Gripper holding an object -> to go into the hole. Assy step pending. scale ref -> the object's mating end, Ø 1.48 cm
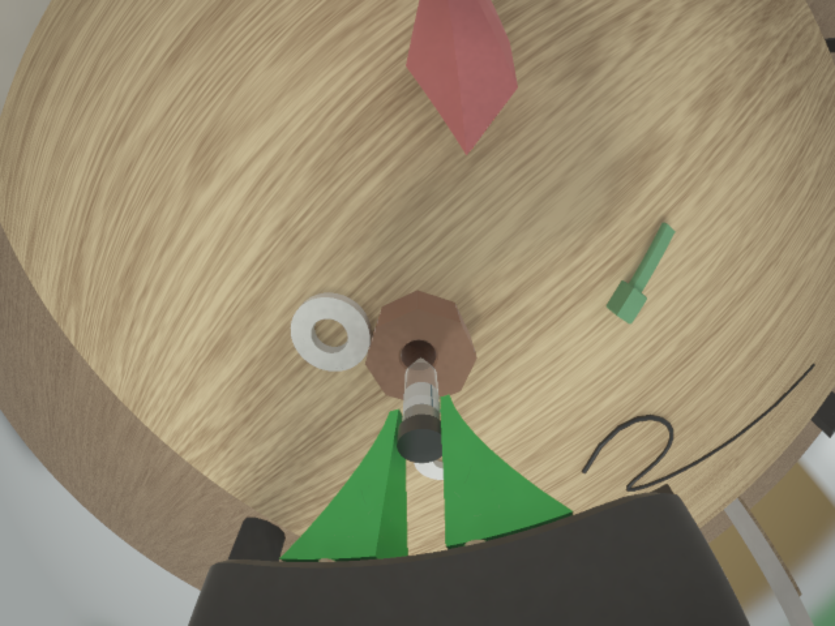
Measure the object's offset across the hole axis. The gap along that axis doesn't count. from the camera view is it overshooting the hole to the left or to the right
to the right

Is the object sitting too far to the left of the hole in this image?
No

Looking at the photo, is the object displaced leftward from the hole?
No
